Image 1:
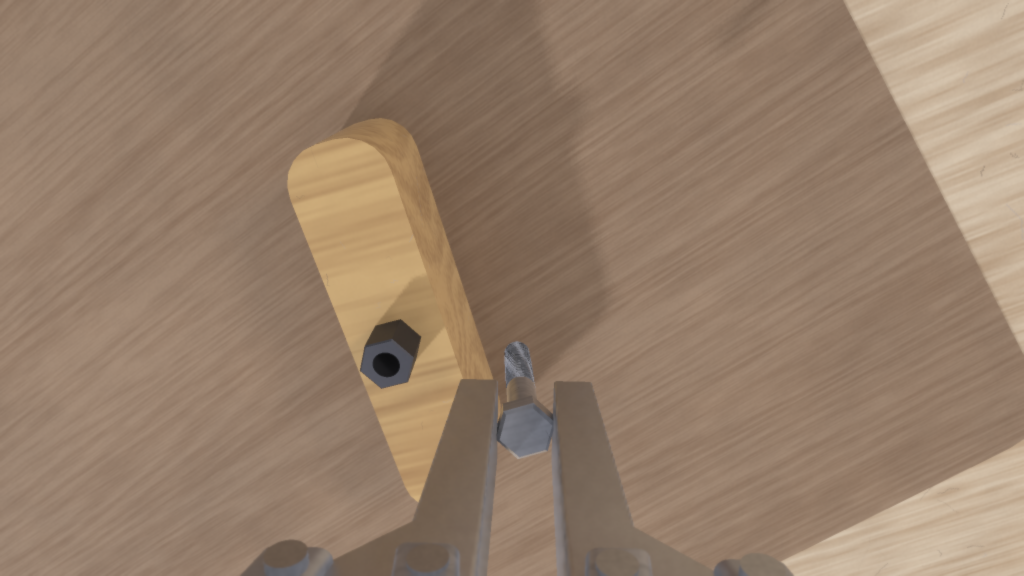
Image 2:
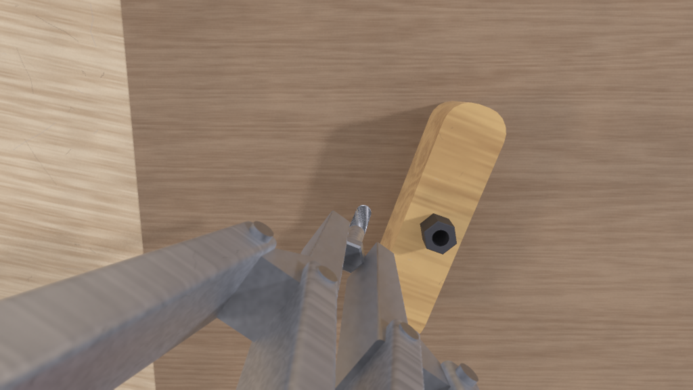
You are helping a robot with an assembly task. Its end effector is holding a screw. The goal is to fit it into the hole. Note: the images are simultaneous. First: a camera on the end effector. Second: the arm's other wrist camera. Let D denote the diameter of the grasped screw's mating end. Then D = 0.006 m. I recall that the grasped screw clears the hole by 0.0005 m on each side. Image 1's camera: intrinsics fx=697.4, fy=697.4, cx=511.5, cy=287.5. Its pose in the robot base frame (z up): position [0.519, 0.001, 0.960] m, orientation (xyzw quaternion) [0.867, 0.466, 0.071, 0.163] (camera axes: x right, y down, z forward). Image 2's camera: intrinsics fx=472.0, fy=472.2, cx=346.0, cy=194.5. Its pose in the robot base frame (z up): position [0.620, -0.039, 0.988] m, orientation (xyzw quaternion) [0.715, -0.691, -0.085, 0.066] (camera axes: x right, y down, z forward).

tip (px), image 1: [516, 353]
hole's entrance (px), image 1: [386, 364]
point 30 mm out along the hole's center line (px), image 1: [357, 429]
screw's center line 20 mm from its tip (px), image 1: [520, 384]
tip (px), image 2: [363, 212]
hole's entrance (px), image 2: [440, 238]
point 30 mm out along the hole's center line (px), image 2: [455, 264]
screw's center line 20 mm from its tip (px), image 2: [356, 230]
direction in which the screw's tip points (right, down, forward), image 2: [0.15, -0.28, 0.95]
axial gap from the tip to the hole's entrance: 8.4 mm
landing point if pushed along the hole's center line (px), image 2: [363, 206]
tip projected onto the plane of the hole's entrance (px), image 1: [517, 338]
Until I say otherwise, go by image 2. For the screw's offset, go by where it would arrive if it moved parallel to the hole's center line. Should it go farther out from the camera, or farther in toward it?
Farther out from the camera, 21.8 mm.
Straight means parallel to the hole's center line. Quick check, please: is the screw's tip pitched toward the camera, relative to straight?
Yes
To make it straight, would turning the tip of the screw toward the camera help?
No
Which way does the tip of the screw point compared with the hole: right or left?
Right
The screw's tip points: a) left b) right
b
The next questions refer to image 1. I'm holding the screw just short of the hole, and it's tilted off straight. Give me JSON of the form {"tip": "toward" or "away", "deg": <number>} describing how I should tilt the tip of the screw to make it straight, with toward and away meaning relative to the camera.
{"tip": "toward", "deg": 8}
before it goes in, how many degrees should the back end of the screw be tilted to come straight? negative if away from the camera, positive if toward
-8°
